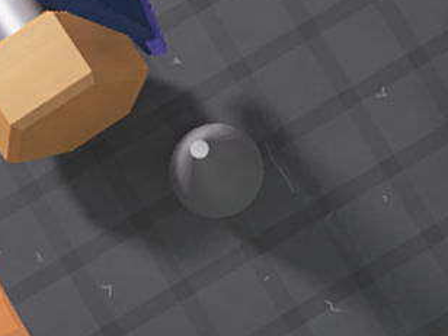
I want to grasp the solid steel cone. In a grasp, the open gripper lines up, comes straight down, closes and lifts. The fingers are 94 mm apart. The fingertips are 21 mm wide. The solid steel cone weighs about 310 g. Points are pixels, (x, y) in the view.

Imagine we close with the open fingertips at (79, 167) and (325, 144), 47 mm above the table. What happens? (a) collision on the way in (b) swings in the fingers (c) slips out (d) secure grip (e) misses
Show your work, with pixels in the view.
Way in: clear.
The fingers overlap it by 23 mm from their tips.
Width at the pads: 17 mm
Once gripped, the pads press on it about 15° from head-on.
Weight: about 310 g
Center of mass: (212, 165), 0 mm horizontally from the middle of where it's gripped
The pads can hold that.
Answer: d
